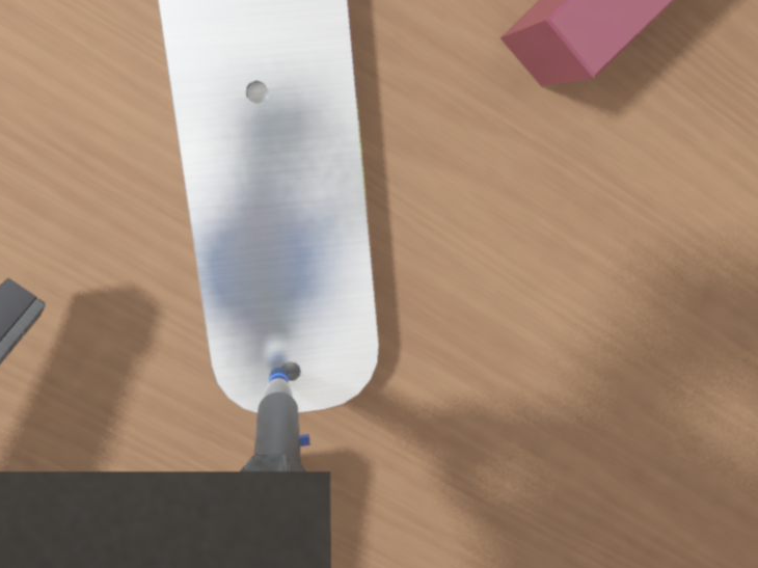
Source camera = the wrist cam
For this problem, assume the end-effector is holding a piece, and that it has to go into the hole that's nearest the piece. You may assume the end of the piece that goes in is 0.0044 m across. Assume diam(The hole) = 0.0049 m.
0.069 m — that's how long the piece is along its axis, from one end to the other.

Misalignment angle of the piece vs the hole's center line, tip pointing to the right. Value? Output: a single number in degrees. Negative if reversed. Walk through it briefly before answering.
Tip at [278, 375]
30 mm back along its center line: [277, 436]
If it were straight, that would be at [278, 430]
The difference has a component of 0.5 px to the left
At about 5.2 px/mm, that's 0.5 / 5.2 = 0.1 mm
Its back end leans asin(0.1 / 30) = 0° that way
=> 0
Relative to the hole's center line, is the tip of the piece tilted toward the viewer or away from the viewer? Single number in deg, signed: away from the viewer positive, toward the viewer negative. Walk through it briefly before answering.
Tip at [278, 375]
30 mm back along its center line: [277, 436]
If it were straight, that would be at [278, 430]
The difference has a component of 6.3 px away from the viewer
At about 4.81 px/mm, that's 6.3 / 4.81 = 1.3 mm
Its back end leans asin(1.3 / 30) = 2° that way, so its tip points toward the viewer
=> -2
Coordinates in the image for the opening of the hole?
[290, 371]
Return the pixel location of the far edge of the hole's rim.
[290, 381]
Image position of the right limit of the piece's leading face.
[288, 375]
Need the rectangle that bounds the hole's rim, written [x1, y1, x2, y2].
[280, 362, 300, 381]
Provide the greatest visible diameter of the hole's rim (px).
21 px
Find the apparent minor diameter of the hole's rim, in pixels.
19 px
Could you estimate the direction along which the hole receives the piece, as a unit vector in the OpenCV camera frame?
[-0.10, -0.20, 0.97]
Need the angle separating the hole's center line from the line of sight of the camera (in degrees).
20°
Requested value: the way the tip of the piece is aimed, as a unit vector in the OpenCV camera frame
[-0.09, -0.24, 0.97]
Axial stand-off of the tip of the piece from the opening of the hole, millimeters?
2.6 mm
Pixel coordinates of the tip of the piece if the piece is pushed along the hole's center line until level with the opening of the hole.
[278, 371]
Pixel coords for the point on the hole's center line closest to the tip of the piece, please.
[290, 375]
